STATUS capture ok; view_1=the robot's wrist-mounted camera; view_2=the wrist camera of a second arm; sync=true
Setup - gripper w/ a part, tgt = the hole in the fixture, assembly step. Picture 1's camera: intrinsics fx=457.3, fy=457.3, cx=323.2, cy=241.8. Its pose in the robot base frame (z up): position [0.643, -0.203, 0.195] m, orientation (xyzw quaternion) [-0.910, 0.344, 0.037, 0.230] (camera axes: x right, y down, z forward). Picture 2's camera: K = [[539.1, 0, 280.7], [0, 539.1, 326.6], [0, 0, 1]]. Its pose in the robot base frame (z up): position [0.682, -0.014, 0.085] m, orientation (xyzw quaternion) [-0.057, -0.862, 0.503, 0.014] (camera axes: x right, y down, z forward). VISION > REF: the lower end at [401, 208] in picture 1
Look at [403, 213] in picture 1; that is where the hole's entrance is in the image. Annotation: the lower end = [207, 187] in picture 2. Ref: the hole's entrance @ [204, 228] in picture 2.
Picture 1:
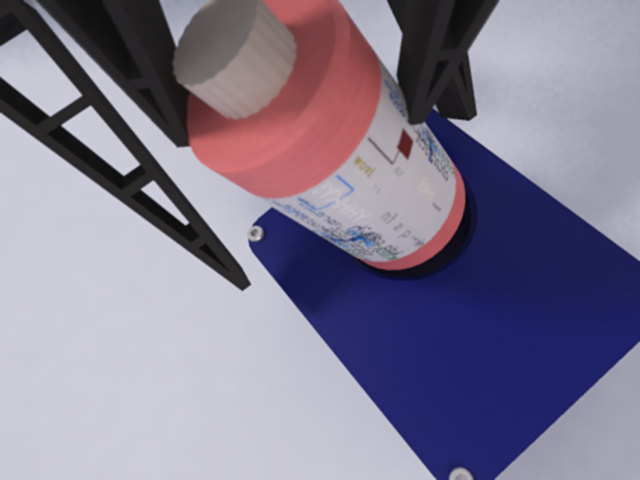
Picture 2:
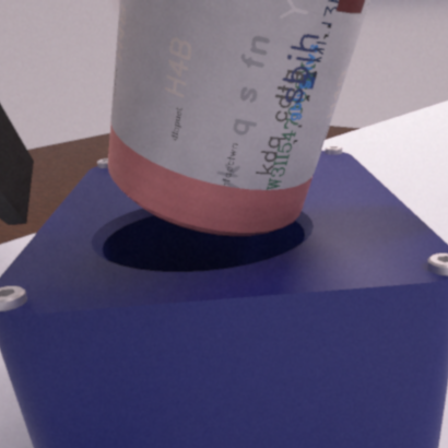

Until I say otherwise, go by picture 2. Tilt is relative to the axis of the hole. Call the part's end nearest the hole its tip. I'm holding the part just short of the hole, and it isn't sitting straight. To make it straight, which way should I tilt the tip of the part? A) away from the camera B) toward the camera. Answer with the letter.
B
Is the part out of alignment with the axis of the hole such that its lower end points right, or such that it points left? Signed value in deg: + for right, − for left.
-15.7
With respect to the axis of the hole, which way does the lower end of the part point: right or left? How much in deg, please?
Left, 15.7 degrees
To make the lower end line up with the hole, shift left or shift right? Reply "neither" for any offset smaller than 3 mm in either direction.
neither
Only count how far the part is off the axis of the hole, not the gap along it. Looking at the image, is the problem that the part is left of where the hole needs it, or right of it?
It's right of it.
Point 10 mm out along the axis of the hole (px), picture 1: [401, 200]
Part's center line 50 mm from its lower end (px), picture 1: [324, 138]
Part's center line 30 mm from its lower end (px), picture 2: [235, 52]
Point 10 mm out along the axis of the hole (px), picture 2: [199, 186]
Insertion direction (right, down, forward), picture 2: [0.03, 0.87, 0.49]
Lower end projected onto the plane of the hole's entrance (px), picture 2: [211, 224]
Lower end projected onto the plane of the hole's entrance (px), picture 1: [403, 220]
